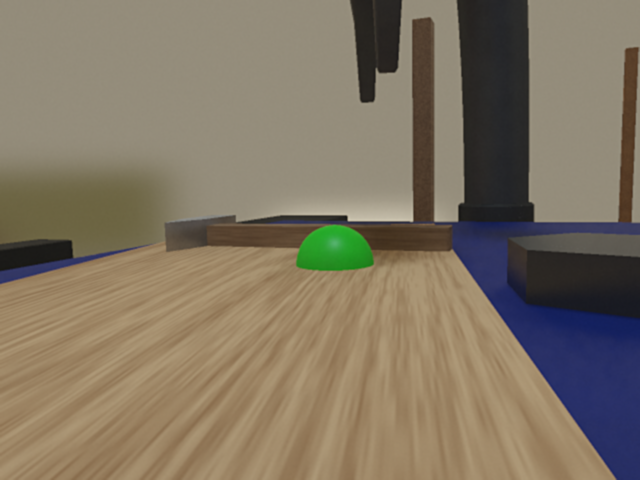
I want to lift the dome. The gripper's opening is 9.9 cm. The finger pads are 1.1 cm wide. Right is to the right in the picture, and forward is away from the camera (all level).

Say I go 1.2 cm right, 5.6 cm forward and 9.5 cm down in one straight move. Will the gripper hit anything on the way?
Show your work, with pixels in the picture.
Path of the gripper's tip: (375, 89) to (385, 233)
Height above the table: 10.7 cm to 1.2 cm
Nothing is in the way.
Answer: No.
